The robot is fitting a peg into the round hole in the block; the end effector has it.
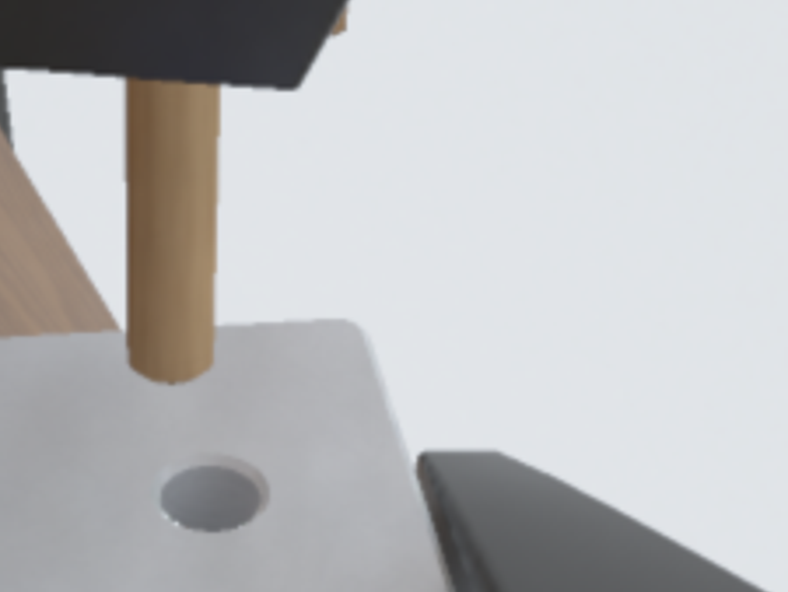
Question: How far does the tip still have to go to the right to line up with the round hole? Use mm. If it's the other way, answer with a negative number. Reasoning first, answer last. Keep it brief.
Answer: Tip at (170, 366), round hole at (210, 491)
Gap along the axis ≈ 10.4 mm
Pushed straight in, it lands at (169, 486)
Its miss has a component of 41.0 px to the left
Scale that way ≈ 14.45 px/mm
Offset = 41.0 / 14.45 = 2.8 mm
=> 2.8
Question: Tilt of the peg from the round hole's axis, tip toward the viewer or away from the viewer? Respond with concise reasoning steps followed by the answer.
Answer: Tip at (170, 366)
10 mm back along its center line: (171, 228)
If it were straight, that would be at (171, 235)
The difference has a component of 7.3 px away from the viewer
At about 8.8 px/mm, that's 7.3 / 8.8 = 0.8 mm
Its rear end leans asin(0.8 / 10) = 5° that way, so its tip points toward the viewer
=> toward
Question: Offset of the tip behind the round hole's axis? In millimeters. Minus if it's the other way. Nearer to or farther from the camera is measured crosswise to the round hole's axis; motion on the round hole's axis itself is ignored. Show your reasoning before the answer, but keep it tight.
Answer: Tip at (170, 366), round hole at (210, 491)
Gap along the axis ≈ 10.4 mm
Pushed straight in, it lands at (169, 486)
Its miss has a component of 4.5 px away from the viewer
Scale that way ≈ 9.49 px/mm
Offset = 4.5 / 9.49 = 0.5 mm
=> 0.5
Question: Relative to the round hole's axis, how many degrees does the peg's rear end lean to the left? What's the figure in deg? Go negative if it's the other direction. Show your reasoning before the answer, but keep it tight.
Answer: Tip at (170, 366)
10 mm back along its center line: (171, 228)
If it were straight, that would be at (171, 235)
The difference has a component of 0.1 px to the left
At about 16.26 px/mm, that's 0.1 / 16.26 = 0.0 mm
Its rear end leans asin(0.0 / 10) = 0° that way
=> 0
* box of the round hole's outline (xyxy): [160, 459, 261, 525]
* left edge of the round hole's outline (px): (160, 490)
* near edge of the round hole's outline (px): (210, 525)
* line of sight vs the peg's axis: 58°
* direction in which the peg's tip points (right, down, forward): [-0.01, 0.81, 0.59]
